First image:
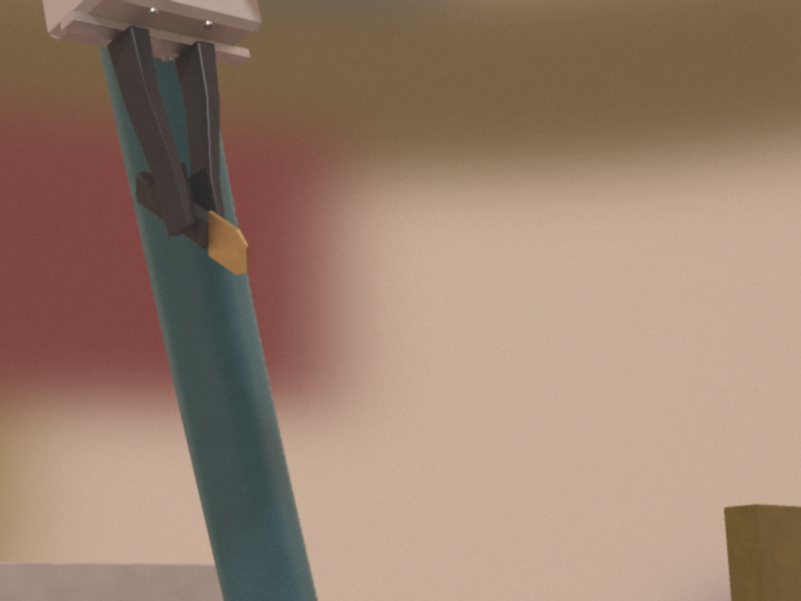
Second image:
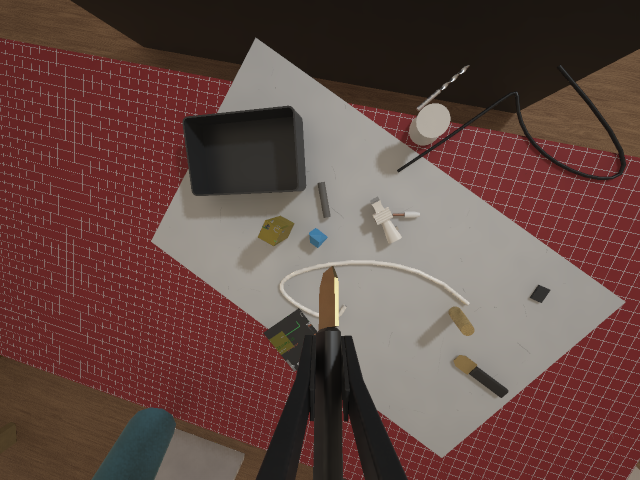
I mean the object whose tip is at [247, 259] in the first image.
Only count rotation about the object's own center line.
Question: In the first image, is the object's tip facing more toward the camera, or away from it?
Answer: toward

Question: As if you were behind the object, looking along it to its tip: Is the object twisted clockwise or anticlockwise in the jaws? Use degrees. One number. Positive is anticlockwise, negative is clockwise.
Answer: -19

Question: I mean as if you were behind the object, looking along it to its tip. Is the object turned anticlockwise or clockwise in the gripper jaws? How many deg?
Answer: 19° clockwise

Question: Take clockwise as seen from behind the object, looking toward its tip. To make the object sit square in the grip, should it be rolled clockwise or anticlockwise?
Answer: anticlockwise
